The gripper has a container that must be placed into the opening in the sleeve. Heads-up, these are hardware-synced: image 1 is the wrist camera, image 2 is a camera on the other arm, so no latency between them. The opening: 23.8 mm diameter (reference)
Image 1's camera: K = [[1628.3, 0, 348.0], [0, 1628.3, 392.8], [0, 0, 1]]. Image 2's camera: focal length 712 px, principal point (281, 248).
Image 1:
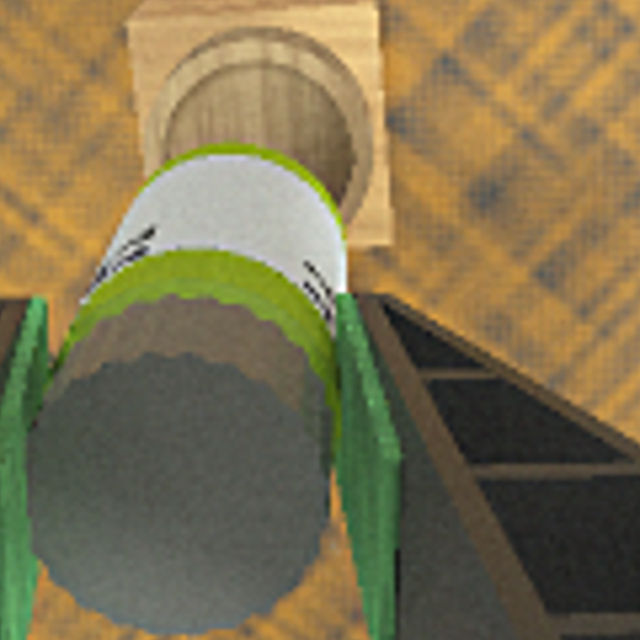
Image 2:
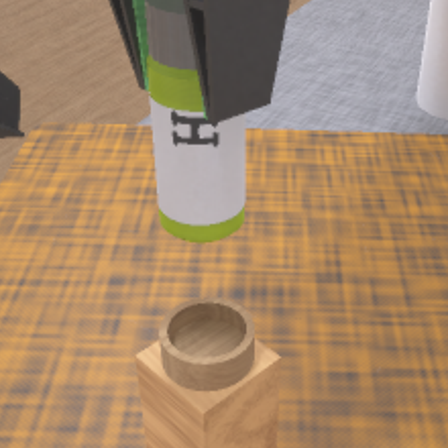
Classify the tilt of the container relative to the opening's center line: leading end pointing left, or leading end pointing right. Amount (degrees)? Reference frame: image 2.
0 degrees
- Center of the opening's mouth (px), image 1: (257, 157)
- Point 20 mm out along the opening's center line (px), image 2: (205, 277)
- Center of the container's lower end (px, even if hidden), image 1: (236, 246)
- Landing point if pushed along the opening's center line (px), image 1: (258, 156)
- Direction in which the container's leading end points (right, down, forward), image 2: [-0.04, 0.79, 0.61]
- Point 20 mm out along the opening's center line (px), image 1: (247, 198)
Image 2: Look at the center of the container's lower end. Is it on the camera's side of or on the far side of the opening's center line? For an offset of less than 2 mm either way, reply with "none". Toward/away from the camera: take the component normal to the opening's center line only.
none
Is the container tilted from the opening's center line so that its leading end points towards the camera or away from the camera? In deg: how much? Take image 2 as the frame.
0 degrees
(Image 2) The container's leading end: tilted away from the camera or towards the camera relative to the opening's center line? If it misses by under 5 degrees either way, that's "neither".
neither
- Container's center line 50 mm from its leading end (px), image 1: (186, 443)
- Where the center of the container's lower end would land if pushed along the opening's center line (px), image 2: (206, 329)
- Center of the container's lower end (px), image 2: (202, 222)
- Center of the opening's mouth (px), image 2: (207, 329)
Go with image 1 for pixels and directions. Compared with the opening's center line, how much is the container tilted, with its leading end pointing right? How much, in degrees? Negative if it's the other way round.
0
